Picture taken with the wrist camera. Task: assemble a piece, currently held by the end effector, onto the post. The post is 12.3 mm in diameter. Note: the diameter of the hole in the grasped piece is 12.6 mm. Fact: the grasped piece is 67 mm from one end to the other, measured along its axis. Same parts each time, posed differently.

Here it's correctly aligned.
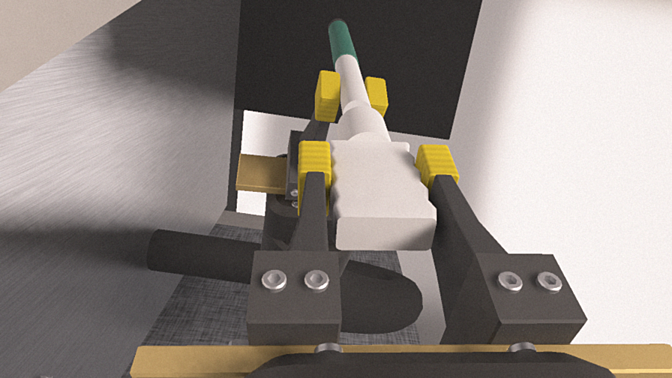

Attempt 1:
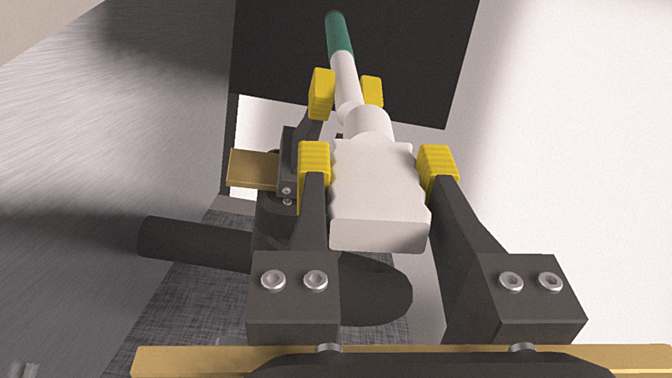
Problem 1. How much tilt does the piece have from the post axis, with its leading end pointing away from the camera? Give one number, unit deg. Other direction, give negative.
1.2
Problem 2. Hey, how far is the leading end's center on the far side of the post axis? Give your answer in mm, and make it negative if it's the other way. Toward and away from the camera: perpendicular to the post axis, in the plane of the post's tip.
1.6
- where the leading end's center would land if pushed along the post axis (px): [364, 115]

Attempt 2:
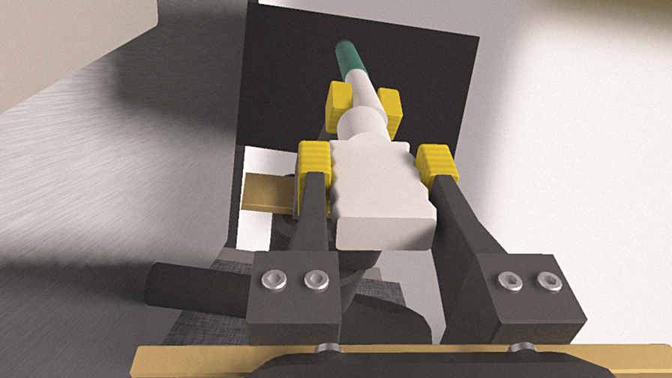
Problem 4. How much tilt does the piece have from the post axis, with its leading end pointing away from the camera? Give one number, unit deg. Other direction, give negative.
-4.5
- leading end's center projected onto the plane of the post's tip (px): [360, 125]

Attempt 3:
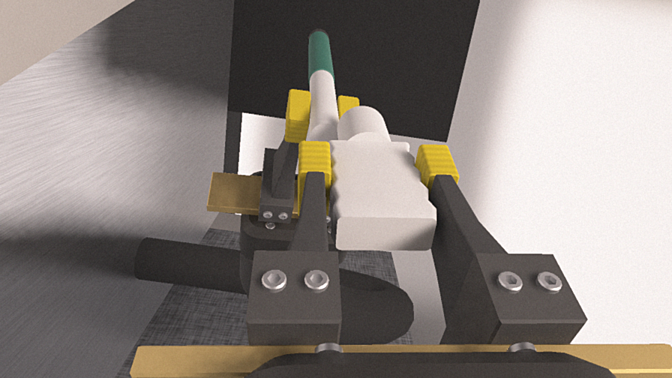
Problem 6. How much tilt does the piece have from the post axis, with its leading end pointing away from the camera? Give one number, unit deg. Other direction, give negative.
0.0
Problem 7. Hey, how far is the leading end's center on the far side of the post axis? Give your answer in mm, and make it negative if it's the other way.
-1.8
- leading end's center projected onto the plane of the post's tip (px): [360, 128]
